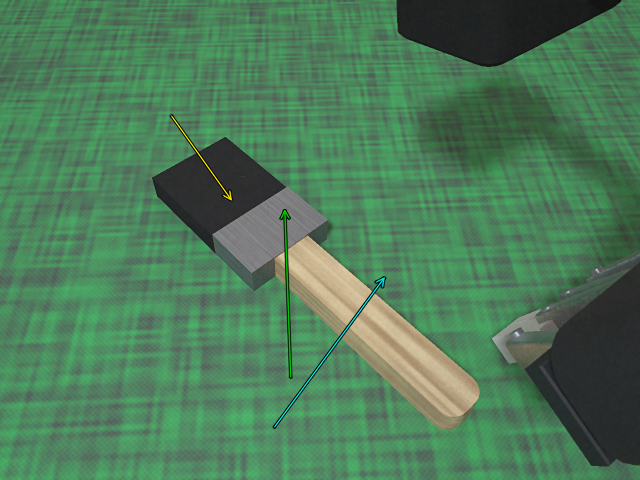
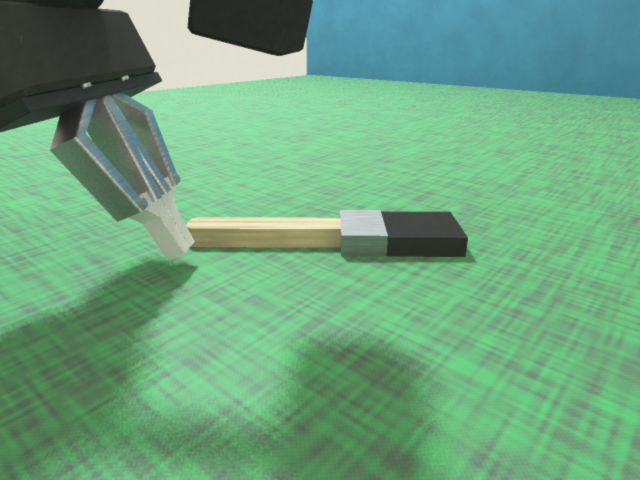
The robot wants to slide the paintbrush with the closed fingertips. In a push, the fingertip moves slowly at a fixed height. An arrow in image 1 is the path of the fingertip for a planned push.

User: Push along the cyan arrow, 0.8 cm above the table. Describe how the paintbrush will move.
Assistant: It slides, and turns counterclockwise by about 25° (seen from above).
